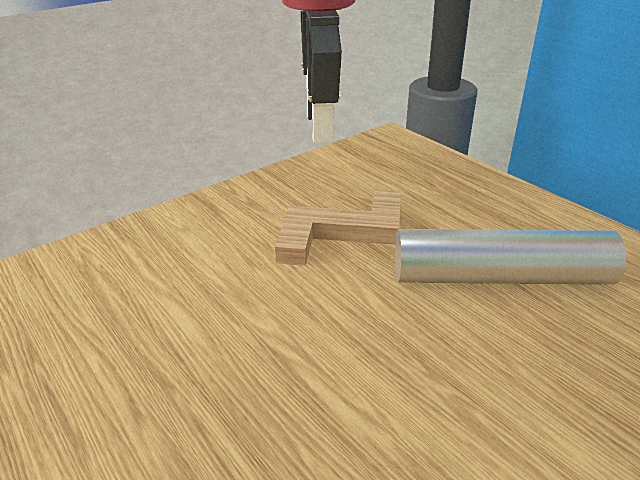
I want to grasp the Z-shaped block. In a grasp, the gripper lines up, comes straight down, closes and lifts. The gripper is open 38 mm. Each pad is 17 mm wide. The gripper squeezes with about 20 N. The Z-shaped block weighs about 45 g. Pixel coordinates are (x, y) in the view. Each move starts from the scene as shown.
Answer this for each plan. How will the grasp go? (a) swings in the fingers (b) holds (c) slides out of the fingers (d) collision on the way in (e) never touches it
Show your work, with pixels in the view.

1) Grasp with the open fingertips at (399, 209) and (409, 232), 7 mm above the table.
Way in: a finger hits the Z-shaped block at (400, 200).
Answer: d

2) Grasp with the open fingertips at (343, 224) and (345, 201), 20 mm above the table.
Way in: clear.
Between the pads: nothing. They close 3 mm short of it.
Answer: e

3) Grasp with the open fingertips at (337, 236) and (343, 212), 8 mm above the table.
Way in: clear.
The fingers overlap it by 9 mm from their tips.
Width at the pads: 24 mm
Once gripped, the pads press on it head-on.
Weight: about 45 g
Center of mass: (342, 224), 2 mm horizontally from the middle of where it's gripped
The pads can hold that.
Answer: b

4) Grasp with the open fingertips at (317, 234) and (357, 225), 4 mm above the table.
Way in: a finger hits the Z-shaped block at (355, 210).
Answer: d
